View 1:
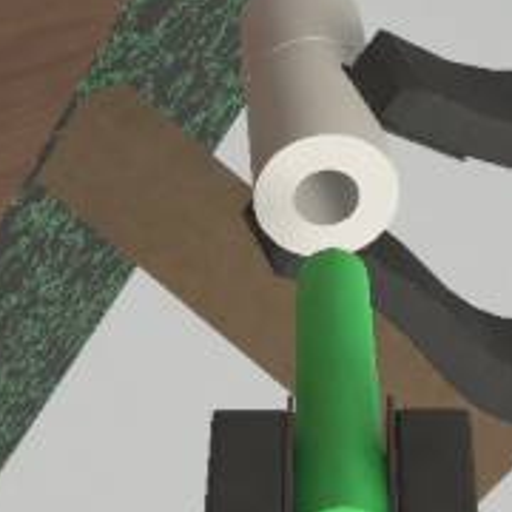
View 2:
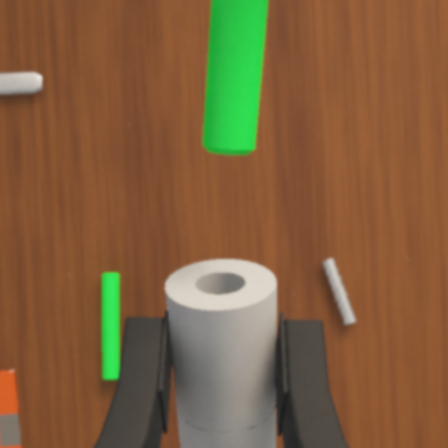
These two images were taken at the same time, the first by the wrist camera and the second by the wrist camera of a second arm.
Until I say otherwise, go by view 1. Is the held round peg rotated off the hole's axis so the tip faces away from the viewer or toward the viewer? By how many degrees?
Away, 12 degrees

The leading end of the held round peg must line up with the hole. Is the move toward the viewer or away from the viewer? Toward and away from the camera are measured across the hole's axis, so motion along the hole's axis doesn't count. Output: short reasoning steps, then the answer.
View 1: tip at (332, 276), hole at (326, 198)
View 2: tip at (228, 152), hole at (220, 283)
Let g be the gap along the axis, d the offset away from view 1's camera, and s the offset to the right in view 1
s ≈ -1.0 mm
In view 1 it looks 10.6 mm out along the axis: 0.57 g + 0.82 d = 10.6
In view 2 it looks 23.8 mm out along the axis: 0.89 g - 0.3 d - 0.33 s = 23.8
Solving: g = 24.9 mm, d = -4.4 mm
Answer: Away

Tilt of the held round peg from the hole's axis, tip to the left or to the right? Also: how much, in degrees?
Right, 3 degrees

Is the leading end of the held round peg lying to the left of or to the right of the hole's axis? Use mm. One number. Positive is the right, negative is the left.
-1.0
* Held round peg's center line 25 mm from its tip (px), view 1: (335, 368)
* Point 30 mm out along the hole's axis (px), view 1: (346, 323)
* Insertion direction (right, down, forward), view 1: [-0.07, -0.69, 0.72]
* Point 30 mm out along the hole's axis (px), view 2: (213, 129)
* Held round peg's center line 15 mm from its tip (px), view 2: (234, 64)
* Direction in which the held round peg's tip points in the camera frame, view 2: [-0.07, 0.92, 0.38]
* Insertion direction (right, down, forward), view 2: [0.05, 0.84, 0.54]
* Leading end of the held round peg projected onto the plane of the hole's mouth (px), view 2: (232, 274)
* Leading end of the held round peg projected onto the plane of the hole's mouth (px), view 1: (316, 175)

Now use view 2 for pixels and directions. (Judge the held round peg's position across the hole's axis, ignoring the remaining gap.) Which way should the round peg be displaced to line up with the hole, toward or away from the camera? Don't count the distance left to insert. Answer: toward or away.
toward

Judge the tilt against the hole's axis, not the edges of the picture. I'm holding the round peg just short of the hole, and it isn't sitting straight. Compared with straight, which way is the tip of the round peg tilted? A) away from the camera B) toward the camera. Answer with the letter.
B

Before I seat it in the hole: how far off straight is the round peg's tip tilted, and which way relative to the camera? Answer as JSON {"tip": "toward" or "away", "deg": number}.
{"tip": "toward", "deg": 10}

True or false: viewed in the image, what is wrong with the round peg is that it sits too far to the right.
True
